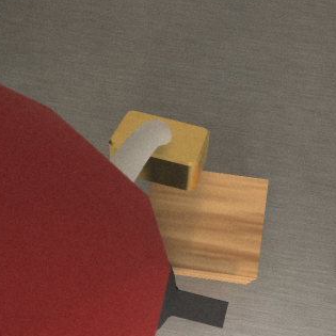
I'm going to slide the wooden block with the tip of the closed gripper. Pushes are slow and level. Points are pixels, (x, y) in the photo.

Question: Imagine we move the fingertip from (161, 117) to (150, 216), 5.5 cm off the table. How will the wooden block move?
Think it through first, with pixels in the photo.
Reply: In the photo, it goes mostly down.
The center of mass is at (205, 230).
The push's line passes left of the center of mass.
Pushing down, left of the center of mass, turns it counterclockwise.
Answer: It slides, and turns counterclockwise by about 30° (seen from above).
